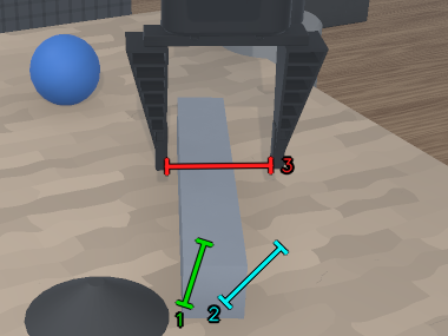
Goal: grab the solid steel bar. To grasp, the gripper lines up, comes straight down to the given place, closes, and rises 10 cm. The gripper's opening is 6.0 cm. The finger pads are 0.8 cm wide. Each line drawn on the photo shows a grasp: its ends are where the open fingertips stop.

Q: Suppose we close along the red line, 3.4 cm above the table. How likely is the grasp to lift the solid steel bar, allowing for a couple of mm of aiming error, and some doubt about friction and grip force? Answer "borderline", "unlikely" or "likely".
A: unlikely
